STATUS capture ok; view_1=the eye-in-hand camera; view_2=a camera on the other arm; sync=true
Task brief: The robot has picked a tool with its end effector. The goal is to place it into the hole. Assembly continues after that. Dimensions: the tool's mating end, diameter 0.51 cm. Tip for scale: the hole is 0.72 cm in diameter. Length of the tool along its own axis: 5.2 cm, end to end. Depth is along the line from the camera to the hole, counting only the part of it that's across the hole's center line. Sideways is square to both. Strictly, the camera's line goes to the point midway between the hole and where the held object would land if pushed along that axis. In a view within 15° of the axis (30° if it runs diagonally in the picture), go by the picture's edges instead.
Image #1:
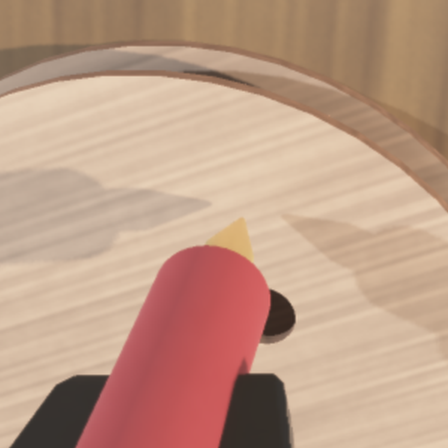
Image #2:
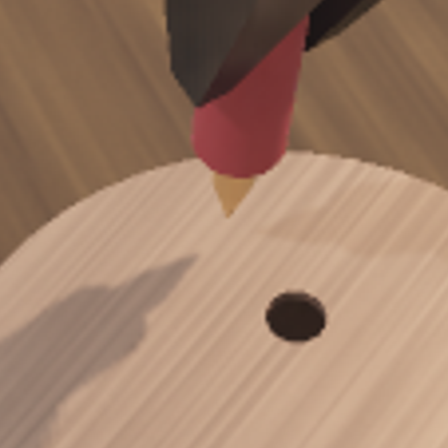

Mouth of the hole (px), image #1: [263, 315]
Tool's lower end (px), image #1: [241, 220]
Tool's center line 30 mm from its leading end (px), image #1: [178, 383]
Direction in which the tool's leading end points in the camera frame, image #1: [0.00, -0.48, 0.88]
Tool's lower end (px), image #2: [227, 214]
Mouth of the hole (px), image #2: [296, 316]
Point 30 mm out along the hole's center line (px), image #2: [314, 169]
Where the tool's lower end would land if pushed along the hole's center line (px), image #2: [226, 235]
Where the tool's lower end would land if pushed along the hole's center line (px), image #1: [251, 201]
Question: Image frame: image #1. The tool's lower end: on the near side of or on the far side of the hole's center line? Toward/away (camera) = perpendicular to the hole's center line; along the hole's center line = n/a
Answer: Near side
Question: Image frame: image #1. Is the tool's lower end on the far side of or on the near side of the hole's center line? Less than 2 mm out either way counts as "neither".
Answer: Near side
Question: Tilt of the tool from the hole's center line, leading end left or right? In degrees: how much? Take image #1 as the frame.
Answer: Left, 2 deg
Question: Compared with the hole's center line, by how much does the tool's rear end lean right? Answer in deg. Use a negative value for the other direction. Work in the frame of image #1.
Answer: +2
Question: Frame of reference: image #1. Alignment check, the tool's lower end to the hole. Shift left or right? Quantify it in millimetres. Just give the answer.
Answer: Right, 6 mm
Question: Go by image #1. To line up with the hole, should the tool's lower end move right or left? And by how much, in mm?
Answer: Right, 6 mm
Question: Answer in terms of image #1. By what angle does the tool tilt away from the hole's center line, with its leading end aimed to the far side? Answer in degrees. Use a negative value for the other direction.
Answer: -1
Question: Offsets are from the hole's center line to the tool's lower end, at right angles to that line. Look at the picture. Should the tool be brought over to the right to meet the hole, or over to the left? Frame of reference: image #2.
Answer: right
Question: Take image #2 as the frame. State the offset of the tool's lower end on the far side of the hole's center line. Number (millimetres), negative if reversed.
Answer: +11
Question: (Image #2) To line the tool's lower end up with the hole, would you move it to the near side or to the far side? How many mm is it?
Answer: Near side, 11 mm
